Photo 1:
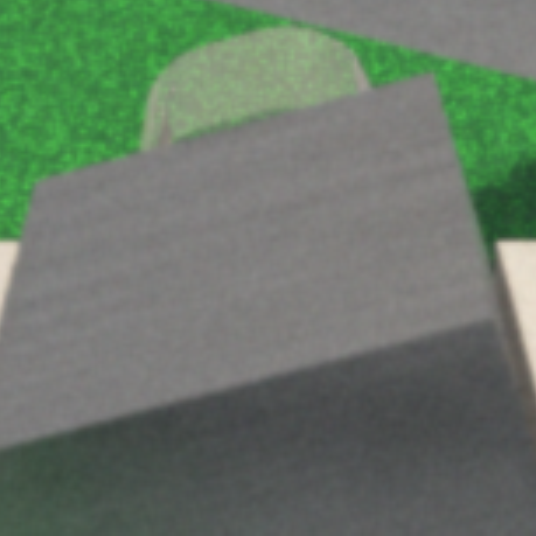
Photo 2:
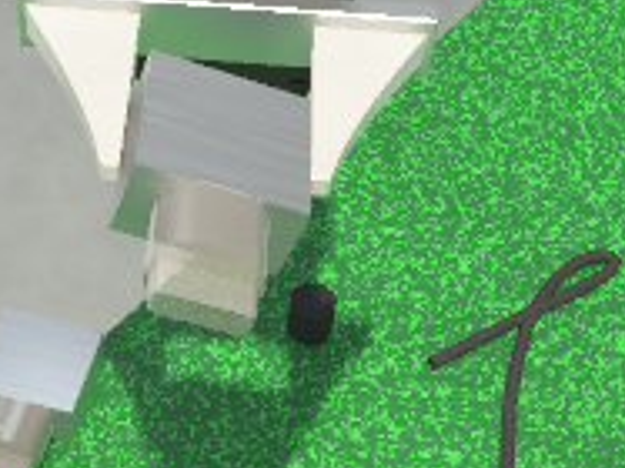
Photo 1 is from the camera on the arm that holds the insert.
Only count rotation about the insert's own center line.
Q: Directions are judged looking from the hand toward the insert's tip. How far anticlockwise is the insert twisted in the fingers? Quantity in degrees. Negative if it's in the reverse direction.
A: 17
